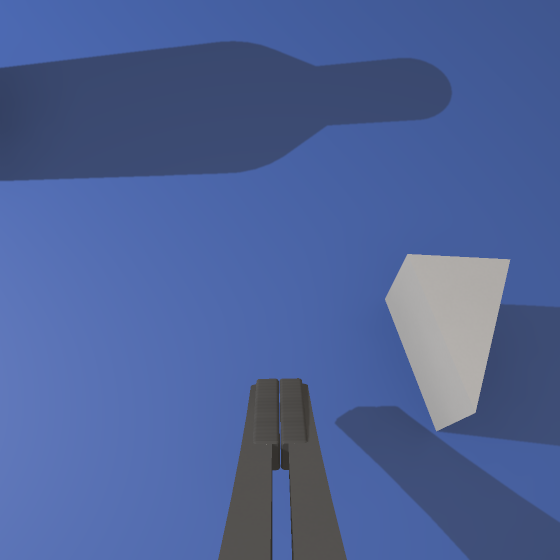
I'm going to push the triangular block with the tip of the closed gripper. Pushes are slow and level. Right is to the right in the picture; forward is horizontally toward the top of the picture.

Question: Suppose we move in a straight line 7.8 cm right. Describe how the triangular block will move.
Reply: It slides, and turns counterclockwise by about 50° (seen from above).

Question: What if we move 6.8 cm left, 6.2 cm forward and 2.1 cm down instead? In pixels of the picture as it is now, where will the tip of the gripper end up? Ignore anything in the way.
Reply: [110, 248]

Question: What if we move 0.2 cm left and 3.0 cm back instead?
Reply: [272, 498]

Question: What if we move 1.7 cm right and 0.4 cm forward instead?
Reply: [335, 378]

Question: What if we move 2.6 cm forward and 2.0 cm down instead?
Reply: [279, 330]

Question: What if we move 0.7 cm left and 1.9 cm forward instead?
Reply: [256, 331]
